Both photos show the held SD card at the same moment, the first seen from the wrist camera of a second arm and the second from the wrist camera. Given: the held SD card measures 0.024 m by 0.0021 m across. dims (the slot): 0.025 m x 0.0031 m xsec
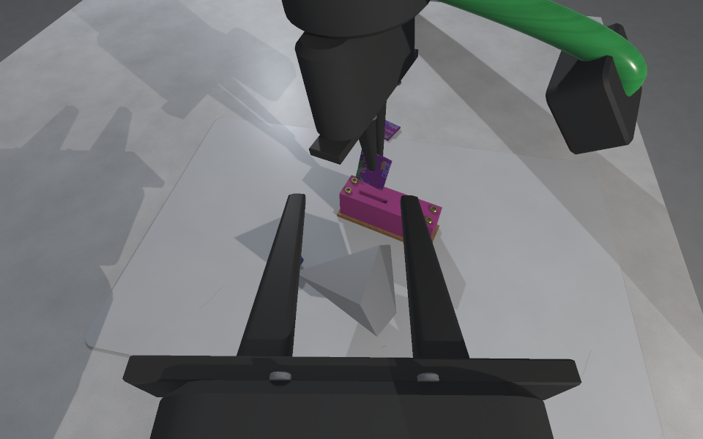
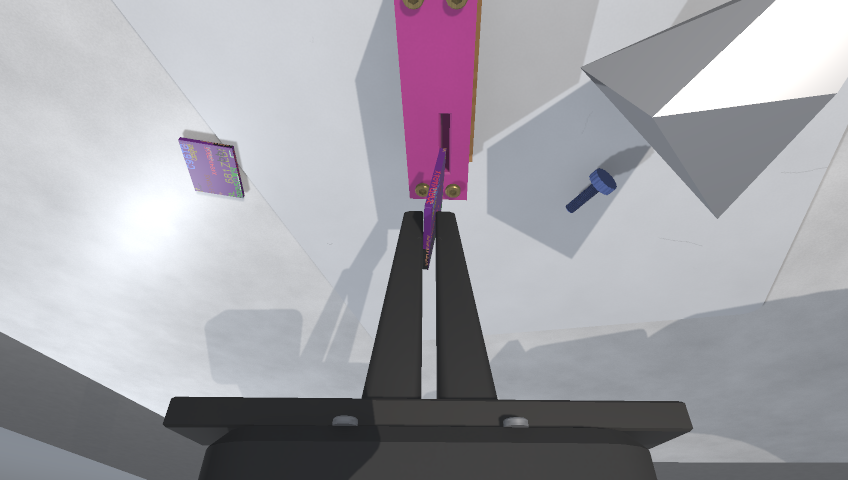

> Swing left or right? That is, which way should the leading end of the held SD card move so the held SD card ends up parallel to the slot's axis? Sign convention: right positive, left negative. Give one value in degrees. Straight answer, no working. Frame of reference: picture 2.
-5.0

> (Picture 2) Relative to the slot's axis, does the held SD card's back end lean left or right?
Left

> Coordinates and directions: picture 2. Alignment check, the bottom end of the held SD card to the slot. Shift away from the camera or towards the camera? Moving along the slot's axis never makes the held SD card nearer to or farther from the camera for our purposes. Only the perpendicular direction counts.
Towards

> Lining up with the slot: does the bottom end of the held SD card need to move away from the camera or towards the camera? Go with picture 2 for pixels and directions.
Towards

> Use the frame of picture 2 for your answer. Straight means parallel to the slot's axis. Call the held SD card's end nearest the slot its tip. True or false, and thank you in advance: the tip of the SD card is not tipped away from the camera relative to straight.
False

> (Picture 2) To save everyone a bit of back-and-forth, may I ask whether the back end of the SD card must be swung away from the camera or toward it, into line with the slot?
Away

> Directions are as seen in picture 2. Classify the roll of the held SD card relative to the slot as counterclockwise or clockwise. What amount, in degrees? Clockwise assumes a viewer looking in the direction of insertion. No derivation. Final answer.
3.2° clockwise

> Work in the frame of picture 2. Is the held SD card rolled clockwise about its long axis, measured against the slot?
Yes

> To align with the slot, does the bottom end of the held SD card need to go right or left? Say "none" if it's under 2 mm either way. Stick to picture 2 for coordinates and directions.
none

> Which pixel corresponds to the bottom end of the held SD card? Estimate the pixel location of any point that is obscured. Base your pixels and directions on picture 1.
(369, 183)

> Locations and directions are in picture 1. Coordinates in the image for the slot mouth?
(372, 196)

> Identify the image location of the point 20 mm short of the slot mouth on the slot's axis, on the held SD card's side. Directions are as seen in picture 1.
(373, 180)

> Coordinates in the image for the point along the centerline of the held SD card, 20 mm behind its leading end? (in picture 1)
(373, 165)

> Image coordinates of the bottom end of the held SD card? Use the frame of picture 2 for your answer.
(440, 179)

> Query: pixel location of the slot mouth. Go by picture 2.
(445, 145)

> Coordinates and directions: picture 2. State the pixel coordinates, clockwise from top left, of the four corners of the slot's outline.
(440, 114), (449, 114), (449, 173), (440, 173)

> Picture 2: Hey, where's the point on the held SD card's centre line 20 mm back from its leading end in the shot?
(432, 215)

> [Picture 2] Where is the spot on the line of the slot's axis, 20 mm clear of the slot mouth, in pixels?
(442, 183)

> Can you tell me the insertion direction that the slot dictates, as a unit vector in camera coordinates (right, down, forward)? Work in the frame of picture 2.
[0.07, -0.75, 0.66]

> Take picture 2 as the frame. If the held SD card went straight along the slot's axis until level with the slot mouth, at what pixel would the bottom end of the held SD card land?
(442, 154)

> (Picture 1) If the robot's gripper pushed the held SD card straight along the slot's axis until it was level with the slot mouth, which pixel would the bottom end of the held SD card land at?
(368, 194)
